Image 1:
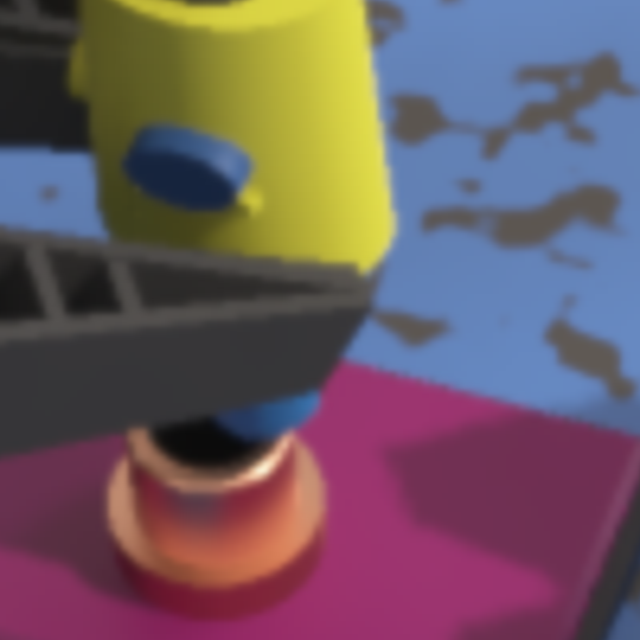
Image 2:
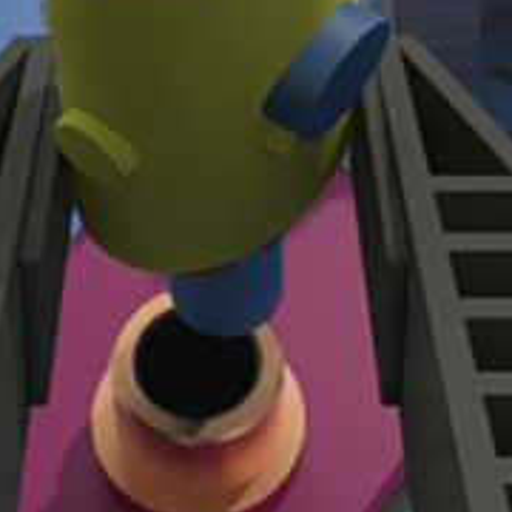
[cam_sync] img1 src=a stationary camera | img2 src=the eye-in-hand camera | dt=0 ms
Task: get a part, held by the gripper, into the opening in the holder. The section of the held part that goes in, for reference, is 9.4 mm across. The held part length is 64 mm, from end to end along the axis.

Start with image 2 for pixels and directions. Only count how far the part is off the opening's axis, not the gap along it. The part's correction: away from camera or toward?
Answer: Toward the camera.
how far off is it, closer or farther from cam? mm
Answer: farther, 4.5 mm
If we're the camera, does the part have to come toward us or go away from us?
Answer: toward us
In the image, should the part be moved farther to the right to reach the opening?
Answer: No
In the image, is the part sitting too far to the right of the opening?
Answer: Yes
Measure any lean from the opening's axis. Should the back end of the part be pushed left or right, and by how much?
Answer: Right, 2°
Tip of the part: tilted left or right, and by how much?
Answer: Right by 2°
